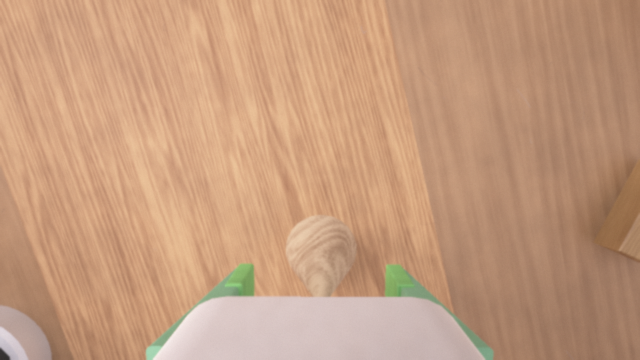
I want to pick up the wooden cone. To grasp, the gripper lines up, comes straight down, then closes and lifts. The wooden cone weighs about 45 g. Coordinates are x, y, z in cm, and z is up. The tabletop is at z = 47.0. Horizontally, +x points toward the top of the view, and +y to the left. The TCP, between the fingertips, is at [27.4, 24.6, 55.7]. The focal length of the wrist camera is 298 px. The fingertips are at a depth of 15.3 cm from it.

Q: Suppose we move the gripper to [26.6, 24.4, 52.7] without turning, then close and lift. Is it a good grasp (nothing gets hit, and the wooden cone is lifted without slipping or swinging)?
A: Yes.

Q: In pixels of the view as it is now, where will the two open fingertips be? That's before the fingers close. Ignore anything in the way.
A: [268, 270] and [378, 270]
